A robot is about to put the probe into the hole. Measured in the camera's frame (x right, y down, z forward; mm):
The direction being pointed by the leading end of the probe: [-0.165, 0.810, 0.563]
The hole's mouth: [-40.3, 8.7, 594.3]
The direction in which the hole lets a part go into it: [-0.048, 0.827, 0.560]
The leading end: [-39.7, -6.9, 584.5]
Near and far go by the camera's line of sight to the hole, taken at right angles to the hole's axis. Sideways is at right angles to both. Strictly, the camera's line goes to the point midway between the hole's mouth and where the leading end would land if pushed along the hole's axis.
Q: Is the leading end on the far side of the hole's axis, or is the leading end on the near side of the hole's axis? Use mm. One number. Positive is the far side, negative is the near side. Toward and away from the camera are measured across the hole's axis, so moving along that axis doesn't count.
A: 1
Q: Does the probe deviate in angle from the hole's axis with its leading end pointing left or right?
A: Left
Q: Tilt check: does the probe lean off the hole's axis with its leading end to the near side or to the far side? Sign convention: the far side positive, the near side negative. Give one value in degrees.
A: 1
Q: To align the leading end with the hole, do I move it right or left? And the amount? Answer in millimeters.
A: 0 mm
